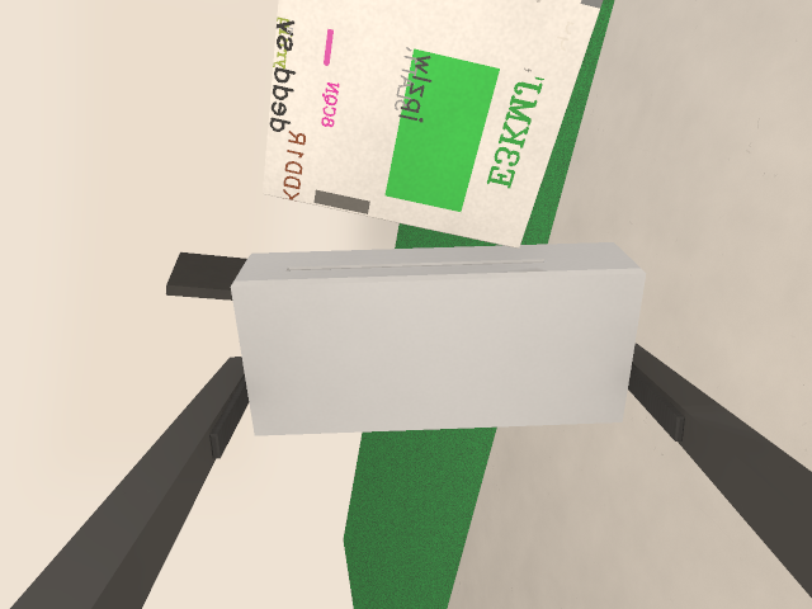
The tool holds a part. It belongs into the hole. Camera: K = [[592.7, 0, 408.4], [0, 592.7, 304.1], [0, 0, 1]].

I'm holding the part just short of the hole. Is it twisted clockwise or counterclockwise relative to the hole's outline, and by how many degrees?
Clockwise, 4 degrees.
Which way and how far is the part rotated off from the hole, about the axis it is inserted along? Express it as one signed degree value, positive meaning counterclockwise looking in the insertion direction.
-4°
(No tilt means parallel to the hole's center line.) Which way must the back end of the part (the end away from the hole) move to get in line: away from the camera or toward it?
Away from the camera
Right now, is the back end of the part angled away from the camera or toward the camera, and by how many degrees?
Toward the camera, 7 degrees
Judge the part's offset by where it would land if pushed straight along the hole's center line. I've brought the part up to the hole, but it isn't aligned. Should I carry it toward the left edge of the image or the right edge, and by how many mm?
The right edge, 4.9 mm
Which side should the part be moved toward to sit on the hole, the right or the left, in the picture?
right
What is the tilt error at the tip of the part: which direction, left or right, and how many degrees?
Left, 13°
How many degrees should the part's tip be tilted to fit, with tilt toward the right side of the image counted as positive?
13°
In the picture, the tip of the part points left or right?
left
